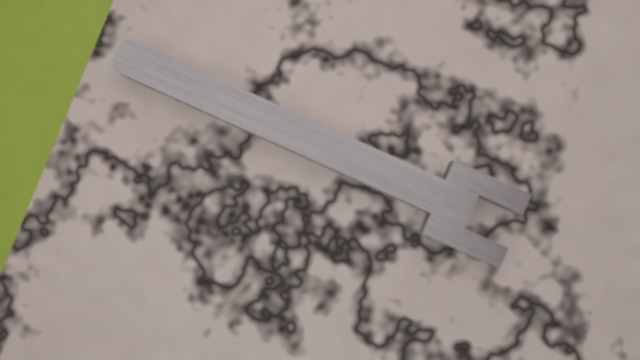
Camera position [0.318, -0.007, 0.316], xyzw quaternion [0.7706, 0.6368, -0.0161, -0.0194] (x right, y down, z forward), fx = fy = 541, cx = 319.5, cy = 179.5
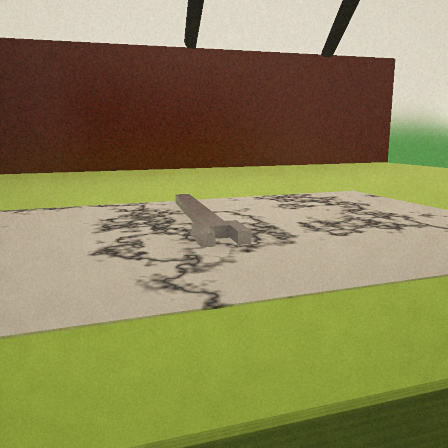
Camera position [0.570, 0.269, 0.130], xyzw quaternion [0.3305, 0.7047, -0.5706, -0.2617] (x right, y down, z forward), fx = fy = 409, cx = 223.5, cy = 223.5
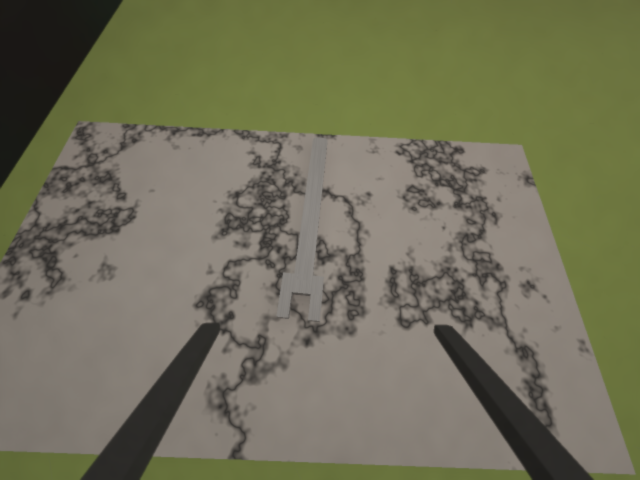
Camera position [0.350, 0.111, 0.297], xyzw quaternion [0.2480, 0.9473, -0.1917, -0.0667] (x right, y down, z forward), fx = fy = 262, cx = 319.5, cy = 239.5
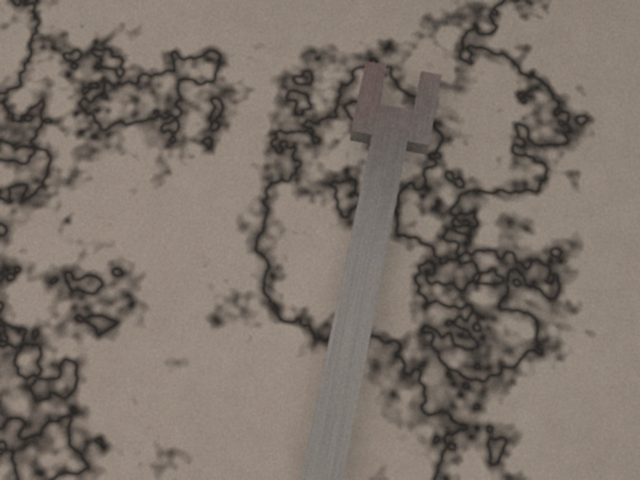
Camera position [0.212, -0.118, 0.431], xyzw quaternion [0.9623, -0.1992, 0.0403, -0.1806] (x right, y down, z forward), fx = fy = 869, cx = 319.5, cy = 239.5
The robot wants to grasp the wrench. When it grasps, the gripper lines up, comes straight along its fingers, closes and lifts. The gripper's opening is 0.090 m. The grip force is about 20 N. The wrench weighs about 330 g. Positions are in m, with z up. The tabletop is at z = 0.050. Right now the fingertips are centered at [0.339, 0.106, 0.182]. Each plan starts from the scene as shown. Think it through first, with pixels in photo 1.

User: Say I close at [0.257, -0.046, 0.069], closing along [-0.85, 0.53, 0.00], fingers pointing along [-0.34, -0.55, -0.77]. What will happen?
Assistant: Open fingertips: [175, 184] and [246, 3]
Their height above the table: 0.019 m
Way in: clear.
Between the pads: nothing. They close 0.010 m short of it.
Answer: The fingers miss it, and close on air.

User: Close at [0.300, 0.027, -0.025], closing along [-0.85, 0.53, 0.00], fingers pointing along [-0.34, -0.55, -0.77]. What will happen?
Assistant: Open fingertips: [341, 236] and [391, 104]
Their height above the table: -0.075 m
Way in: a finger hits the table at [467, 301].
Answer: A finger hits the table on the way in.
